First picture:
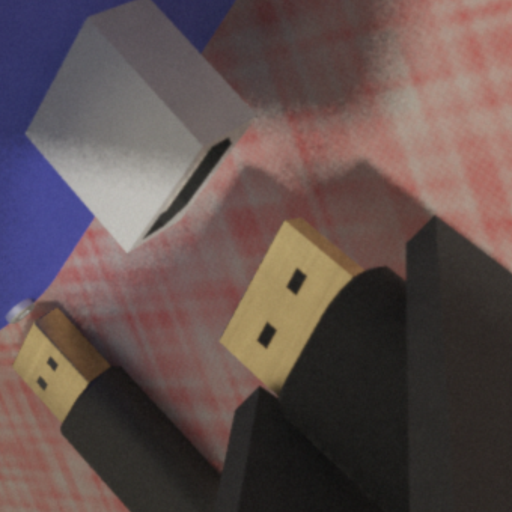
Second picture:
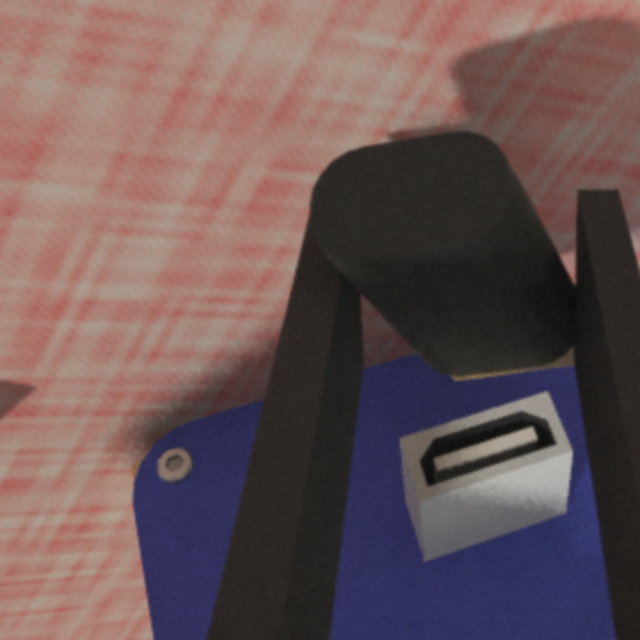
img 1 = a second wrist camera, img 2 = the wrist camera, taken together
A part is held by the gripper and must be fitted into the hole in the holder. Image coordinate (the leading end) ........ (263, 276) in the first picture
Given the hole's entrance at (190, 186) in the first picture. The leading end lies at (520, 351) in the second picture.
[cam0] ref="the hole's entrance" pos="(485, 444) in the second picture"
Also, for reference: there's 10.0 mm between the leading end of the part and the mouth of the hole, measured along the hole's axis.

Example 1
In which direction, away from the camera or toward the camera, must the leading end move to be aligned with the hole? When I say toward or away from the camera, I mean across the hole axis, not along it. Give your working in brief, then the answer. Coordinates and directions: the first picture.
The first picture: leading end at (263, 276), hole at (190, 186)
The second picture: leading end at (520, 351), hole at (485, 444)
Let g be the gap along the axis, d the offset away from the first picture's camera, and s the offset to the right in the first picture
s ≈ -0.5 mm
In the first picture it looks 11.1 mm out along the axis: 0.98 g + 0.21 d = 11.1
In the second picture it looks 9.2 mm out along the axis: 0.45 g + 0.78 d + 0.43 s = 9.2
Solving: g = 10.0 mm, d = 6.3 mm
Answer: toward
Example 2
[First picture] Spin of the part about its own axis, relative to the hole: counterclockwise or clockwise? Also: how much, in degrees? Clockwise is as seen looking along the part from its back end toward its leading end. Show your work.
Across its leading end, its midline runs from (231, 335) to (296, 216)
Matched to the hole, that would run from (246, 328) to (281, 221)
So it's rolled about 18° clockwise
Answer: 18° clockwise
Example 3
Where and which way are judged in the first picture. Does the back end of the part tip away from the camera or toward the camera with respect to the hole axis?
toward
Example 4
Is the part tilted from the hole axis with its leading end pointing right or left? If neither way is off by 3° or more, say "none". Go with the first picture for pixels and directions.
left
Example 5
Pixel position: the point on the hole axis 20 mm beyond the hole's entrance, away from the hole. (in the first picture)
(338, 352)
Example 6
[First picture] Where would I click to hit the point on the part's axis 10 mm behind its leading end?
(339, 343)
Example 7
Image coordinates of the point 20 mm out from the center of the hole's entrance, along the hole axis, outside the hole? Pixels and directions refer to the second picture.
(486, 345)
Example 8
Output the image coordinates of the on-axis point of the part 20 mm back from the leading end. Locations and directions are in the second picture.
(470, 282)
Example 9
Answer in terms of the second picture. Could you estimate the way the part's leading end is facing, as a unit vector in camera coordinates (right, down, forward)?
[0.24, 0.50, 0.83]
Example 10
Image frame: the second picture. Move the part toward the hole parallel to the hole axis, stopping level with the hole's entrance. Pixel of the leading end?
(518, 399)
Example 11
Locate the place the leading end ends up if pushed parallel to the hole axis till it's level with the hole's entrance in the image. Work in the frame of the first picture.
(195, 199)
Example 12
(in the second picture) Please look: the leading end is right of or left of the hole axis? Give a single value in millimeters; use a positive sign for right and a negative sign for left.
+3.4
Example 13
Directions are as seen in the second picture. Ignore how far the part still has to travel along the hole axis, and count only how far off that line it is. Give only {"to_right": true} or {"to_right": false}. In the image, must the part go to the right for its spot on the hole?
{"to_right": false}
